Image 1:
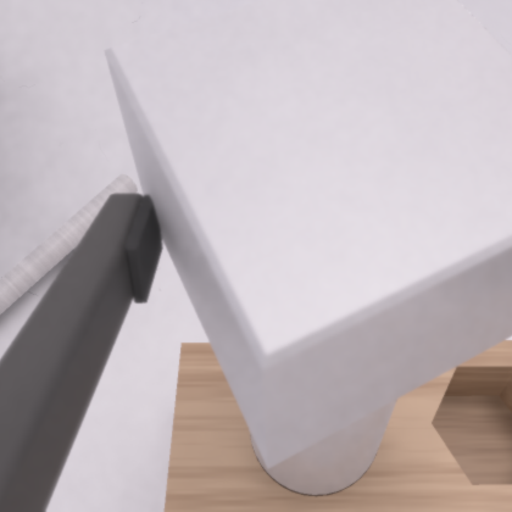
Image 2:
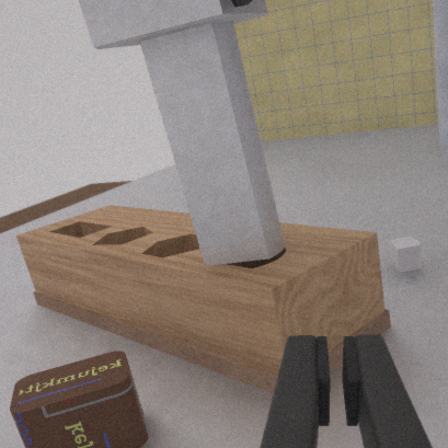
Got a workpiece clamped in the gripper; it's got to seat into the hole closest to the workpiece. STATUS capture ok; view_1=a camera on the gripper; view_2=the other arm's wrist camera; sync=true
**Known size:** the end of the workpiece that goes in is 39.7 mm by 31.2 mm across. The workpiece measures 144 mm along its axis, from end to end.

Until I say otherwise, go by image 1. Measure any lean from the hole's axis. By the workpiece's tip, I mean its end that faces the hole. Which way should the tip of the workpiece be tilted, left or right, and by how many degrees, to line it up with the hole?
Right, 2 degrees
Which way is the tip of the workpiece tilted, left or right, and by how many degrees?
Left, 2 degrees
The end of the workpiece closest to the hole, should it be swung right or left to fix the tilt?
It should be swung right.
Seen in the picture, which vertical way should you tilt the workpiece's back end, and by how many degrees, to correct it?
Down, 2°
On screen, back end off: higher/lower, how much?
Higher, 2°
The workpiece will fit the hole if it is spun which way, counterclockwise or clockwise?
clockwise
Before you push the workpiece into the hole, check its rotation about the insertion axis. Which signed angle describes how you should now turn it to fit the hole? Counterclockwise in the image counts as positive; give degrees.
-28°
